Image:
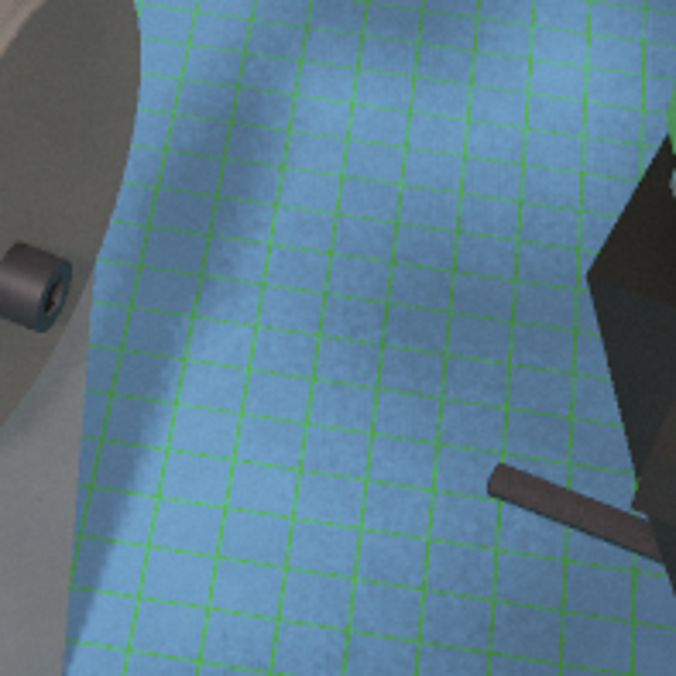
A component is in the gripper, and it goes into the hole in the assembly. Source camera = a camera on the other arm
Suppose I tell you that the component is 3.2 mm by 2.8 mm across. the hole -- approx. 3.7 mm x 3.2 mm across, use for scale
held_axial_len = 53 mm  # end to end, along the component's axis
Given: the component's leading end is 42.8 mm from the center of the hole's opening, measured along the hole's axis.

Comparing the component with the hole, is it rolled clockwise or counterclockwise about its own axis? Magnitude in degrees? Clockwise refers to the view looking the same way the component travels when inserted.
Hard to tell from this view: somewhere between 36 deg clockwise and 8 deg counterclockwise. A closer look or another angle would help.
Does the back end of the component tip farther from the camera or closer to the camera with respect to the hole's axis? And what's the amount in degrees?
0 deg
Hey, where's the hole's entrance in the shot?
[54, 296]
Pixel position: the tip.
[491, 477]
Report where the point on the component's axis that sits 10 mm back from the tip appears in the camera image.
[600, 520]
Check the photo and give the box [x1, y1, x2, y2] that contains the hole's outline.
[45, 278, 63, 314]
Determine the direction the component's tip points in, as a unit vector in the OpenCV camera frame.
[-0.88, -0.38, 0.28]
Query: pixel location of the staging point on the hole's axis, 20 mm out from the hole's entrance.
[253, 374]
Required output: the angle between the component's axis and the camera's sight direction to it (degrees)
82 deg
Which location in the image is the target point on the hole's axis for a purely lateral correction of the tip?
[493, 467]
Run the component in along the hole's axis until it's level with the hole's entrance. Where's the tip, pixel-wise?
[56, 308]
